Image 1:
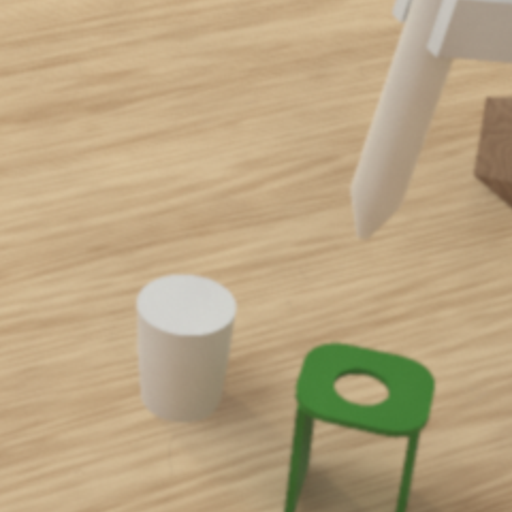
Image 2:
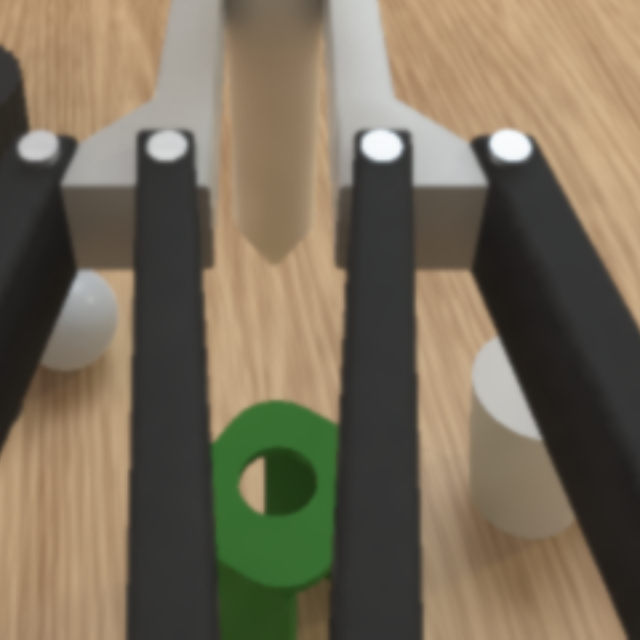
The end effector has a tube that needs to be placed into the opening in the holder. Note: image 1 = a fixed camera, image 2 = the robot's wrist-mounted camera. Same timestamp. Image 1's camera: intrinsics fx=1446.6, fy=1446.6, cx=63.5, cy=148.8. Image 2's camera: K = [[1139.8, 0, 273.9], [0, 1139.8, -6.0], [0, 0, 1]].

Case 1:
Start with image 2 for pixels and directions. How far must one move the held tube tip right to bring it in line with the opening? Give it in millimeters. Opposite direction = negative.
+1
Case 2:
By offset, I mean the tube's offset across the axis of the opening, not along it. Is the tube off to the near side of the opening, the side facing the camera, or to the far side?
far
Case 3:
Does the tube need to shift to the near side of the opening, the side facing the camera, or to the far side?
near
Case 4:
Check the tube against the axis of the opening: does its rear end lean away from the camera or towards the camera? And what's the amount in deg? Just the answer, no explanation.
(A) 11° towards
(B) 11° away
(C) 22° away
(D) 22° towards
A
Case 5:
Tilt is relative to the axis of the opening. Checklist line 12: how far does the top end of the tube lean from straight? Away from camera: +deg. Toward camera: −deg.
-11°
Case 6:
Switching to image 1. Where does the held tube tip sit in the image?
(363, 236)
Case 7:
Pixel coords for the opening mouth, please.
(361, 386)
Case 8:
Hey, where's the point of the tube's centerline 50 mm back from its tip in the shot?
(415, 82)
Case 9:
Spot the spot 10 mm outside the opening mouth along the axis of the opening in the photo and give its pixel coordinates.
(365, 361)
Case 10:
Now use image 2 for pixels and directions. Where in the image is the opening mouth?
(278, 480)
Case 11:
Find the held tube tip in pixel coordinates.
(274, 257)
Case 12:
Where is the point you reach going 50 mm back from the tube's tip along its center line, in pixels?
(274, 78)
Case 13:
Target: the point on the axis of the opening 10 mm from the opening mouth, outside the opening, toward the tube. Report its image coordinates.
(278, 450)
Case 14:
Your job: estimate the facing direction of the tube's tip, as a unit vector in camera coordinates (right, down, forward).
[0.00, 0.75, 0.67]
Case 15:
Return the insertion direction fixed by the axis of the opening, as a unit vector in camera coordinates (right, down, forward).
[0.00, 0.86, 0.51]
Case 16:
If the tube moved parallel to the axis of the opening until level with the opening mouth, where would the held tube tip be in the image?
(275, 452)
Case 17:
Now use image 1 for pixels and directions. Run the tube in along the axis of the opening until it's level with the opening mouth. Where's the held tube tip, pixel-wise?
(341, 391)
